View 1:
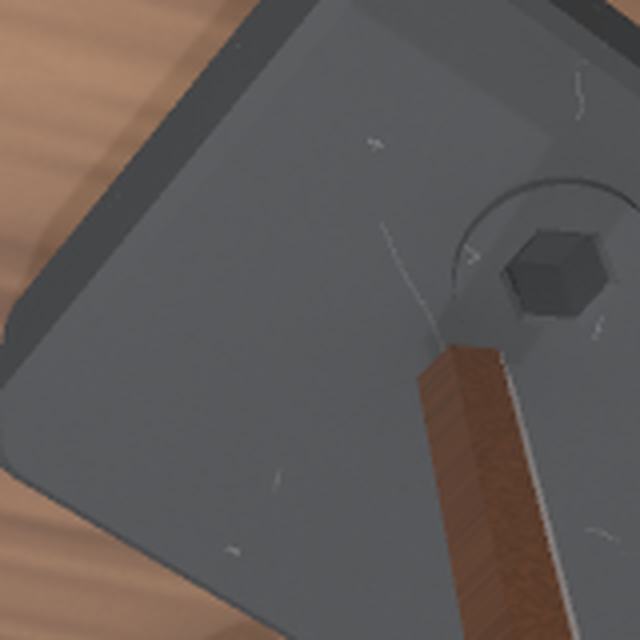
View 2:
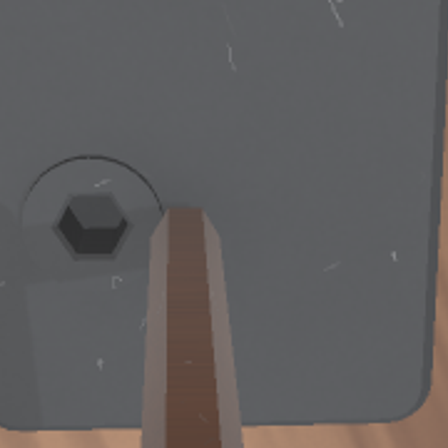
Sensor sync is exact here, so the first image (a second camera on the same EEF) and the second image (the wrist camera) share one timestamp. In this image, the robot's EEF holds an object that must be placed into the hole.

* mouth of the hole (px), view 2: (92, 226)
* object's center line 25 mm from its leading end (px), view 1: (517, 612)

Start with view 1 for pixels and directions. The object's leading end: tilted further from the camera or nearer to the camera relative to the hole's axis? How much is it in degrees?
nearer, 2 deg

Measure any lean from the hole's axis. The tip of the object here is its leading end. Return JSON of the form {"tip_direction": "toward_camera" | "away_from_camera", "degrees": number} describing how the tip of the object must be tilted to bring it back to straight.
{"tip_direction": "away_from_camera", "degrees": 2}
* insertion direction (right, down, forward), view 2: [0.00, -0.39, 0.92]
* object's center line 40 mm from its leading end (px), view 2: (190, 400)

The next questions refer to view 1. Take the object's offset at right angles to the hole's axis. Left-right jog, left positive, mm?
-8 mm
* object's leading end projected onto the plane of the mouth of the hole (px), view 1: (463, 371)

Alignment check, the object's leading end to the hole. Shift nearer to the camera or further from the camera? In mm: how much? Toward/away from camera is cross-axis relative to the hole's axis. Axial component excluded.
nearer, 5 mm

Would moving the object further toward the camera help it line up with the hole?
Yes
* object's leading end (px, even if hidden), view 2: (185, 235)
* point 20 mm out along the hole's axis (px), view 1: (610, 434)
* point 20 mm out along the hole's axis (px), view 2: (74, 300)
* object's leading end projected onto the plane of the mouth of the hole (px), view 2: (185, 231)

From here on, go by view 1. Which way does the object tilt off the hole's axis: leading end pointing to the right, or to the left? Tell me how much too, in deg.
0 deg
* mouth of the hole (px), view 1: (559, 279)
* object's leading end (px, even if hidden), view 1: (465, 380)

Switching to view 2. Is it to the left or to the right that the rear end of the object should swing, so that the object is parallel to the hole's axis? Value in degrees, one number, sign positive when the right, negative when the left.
-1

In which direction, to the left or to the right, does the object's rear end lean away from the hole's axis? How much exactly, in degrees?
right, 1 deg

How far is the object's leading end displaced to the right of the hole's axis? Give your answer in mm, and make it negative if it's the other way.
10

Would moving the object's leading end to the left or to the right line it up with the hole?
left
